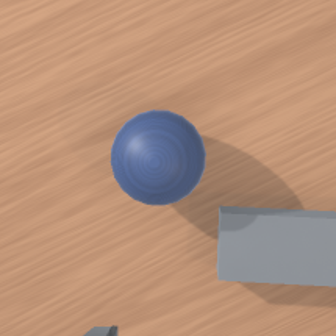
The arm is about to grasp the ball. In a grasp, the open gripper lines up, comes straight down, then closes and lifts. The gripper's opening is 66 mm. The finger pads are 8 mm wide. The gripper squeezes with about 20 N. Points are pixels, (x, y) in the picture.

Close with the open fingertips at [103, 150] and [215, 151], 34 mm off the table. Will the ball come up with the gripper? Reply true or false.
true
